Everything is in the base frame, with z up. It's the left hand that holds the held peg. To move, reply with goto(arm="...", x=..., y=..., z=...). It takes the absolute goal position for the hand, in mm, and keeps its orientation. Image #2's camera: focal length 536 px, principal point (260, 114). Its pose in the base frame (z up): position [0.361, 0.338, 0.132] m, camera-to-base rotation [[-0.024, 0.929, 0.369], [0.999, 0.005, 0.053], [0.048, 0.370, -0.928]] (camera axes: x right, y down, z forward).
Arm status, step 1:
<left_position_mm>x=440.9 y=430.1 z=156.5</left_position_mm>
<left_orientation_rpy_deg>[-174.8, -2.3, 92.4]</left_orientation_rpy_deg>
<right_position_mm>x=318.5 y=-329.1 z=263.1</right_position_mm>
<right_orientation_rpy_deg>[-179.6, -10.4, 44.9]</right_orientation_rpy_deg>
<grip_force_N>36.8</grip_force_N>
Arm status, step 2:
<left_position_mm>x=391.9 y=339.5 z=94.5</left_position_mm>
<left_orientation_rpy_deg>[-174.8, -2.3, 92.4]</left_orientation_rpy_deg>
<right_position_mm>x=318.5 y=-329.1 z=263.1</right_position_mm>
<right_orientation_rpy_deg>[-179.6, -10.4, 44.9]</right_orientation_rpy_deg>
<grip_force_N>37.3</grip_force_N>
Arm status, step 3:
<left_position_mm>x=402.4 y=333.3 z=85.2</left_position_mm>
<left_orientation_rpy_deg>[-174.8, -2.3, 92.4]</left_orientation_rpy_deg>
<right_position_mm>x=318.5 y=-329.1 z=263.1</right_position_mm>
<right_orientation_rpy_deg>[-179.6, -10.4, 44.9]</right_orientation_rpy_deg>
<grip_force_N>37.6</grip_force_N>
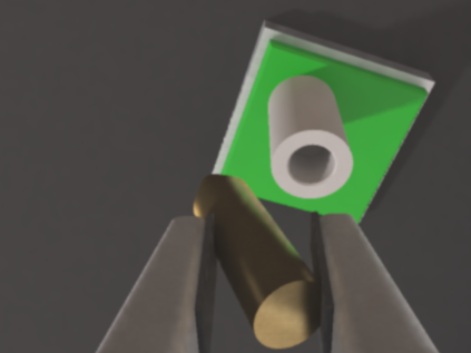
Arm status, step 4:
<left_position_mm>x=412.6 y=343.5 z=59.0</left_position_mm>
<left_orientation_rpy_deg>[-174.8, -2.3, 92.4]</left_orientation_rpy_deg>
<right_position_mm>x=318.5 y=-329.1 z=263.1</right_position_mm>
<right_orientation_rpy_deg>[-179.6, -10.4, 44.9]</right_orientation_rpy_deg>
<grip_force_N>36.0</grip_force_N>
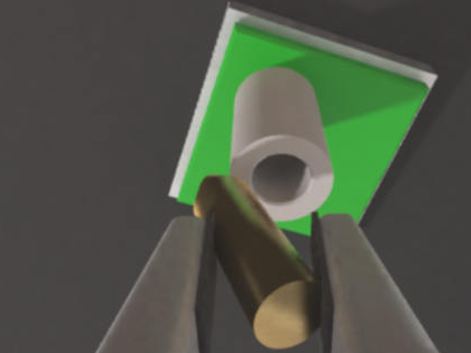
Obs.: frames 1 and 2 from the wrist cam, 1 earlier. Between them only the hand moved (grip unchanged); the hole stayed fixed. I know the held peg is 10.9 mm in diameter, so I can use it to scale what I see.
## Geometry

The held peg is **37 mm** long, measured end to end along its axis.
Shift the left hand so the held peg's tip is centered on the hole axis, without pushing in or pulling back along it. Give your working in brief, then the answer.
Now at x=412.6 y=343.5 z=59.0
Move by x=-0.7 y=13.1 z=0.5
x: 412.6 - 0.7 = 411.9
y: 343.5 + 13.1 = 356.6
z: 59.0 + 0.5 = 59.5
=> goto(arm="left", x=411.9, y=356.6, z=59.5)
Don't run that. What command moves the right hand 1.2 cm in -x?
goto(arm="right", x=306.5, y=-329.1, z=263.1)
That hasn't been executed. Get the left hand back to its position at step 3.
goto(arm="left", x=402.4, y=333.3, z=85.2)
